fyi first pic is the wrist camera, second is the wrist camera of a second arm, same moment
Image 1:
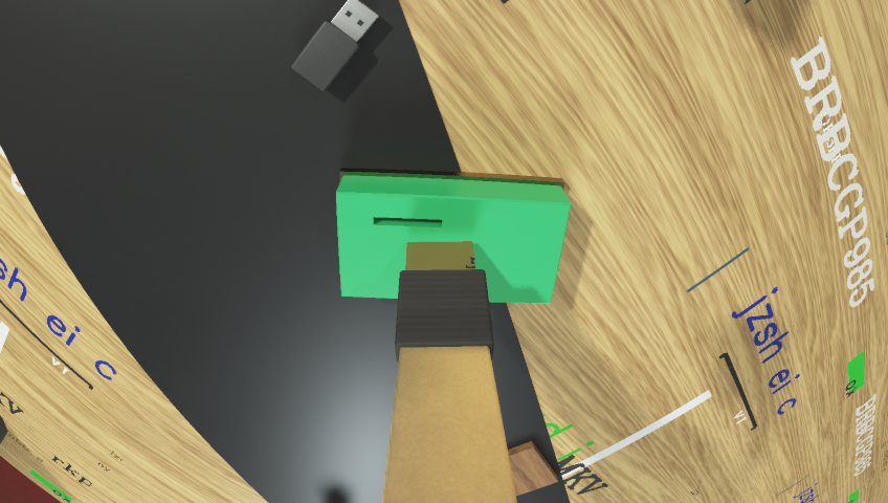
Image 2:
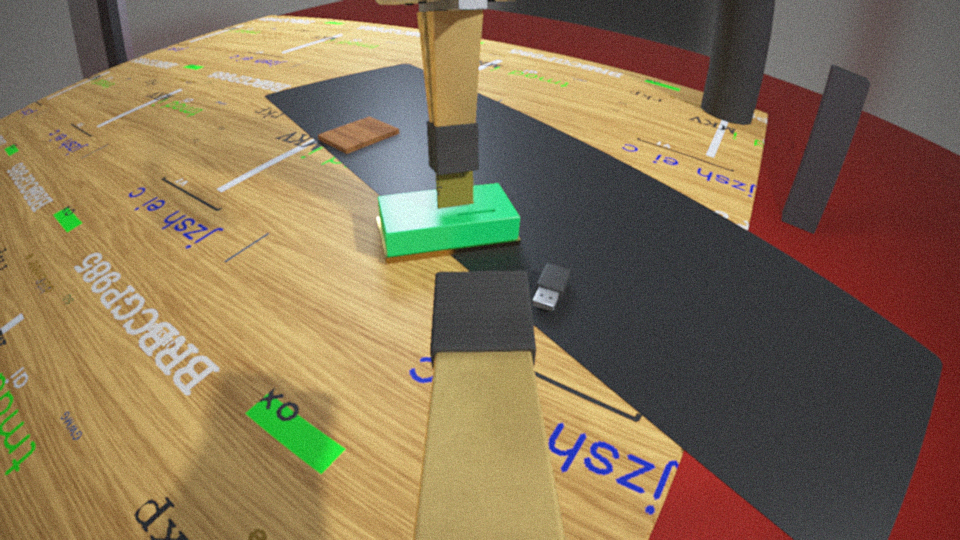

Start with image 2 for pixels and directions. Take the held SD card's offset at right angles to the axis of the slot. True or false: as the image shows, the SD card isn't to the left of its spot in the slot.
False
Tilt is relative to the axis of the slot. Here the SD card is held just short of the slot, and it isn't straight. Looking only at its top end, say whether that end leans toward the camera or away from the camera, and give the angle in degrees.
Away from the camera, 10°
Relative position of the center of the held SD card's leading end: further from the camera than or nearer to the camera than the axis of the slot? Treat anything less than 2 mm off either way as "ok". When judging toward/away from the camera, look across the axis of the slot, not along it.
further
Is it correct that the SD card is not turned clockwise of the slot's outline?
Yes
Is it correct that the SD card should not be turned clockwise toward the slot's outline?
No
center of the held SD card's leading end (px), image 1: (439, 243)
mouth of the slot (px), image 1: (407, 222)
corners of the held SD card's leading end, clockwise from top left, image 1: (406, 241), (472, 240), (472, 245), (407, 246)
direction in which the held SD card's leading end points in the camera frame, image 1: [-0.02, -0.65, 0.76]
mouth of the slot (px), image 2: (476, 212)
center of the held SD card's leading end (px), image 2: (455, 205)
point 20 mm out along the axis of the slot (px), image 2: (477, 185)
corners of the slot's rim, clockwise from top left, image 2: (456, 213), (494, 209), (495, 211), (457, 216)
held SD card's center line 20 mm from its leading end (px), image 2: (454, 176)
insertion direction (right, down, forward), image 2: [-0.05, 0.79, 0.62]
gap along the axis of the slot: 2 mm
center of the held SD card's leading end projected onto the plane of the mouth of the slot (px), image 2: (455, 209)
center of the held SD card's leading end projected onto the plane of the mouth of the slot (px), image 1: (439, 240)
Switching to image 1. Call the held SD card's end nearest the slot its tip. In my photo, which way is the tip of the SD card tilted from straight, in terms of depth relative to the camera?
Toward the camera
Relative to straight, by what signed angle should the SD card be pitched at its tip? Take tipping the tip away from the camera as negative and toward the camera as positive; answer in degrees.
-10°
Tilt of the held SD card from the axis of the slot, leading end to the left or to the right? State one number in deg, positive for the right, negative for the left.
0
